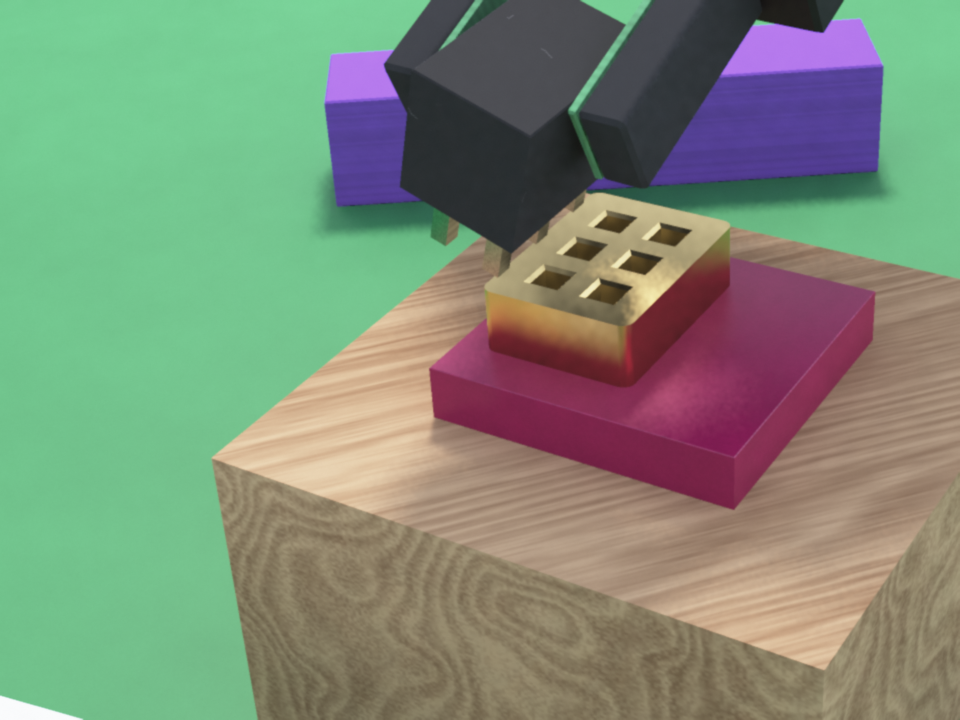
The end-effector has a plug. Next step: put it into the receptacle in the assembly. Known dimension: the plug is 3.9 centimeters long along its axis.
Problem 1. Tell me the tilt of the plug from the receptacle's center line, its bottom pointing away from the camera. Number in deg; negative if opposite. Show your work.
If it were straight, the plug would be seen about 62° from end-on
It's seen about 48° from end-on
Its rear end leans 62 - 48 = 14° towards the camera, so its bottom points away from the camera
Final answer: 14
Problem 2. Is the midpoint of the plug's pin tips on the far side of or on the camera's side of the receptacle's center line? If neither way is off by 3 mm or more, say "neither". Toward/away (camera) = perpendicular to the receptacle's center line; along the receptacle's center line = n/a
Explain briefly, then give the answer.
Bottom at [508, 219], receptacle at [609, 255]
Gap along the axis ≈ 9.7 mm
Pushed straight in, it lands at [511, 264]
Its miss has a component of 4.1 px towards the camera
Scale that way ≈ 2.6 px/mm
Offset = 4.1 / 2.6 = 1.6 mm
Final answer: neither
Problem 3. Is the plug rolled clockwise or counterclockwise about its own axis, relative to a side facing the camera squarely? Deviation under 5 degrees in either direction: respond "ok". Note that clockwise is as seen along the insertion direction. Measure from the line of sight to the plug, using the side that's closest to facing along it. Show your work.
Across its bottom, its midline runs from [475, 200] to [541, 239]
Square to the camera, that would run from [467, 213] to [549, 226]
So it's rolled about 30° clockwise
Final answer: clockwise
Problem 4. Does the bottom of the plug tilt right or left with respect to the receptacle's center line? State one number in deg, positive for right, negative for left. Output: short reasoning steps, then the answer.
Bottom at [508, 219]
30 mm back along its center line: [528, 94]
If it were straight, that would be at [498, 72]
The difference has a component of 29.1 px right
At about 5.64 px/mm, that's 29.1 / 5.64 = 5.2 mm
Its rear end leans asin(5.2 / 30) = 10° that way, so its bottom points left
Final answer: -10
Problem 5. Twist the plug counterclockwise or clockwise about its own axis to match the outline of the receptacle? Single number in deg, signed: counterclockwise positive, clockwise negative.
4
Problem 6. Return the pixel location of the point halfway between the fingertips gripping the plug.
[510, 127]
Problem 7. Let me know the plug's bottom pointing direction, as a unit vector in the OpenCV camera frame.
[-0.11, 0.68, 0.73]
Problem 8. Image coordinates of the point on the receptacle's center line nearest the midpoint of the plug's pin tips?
[608, 210]
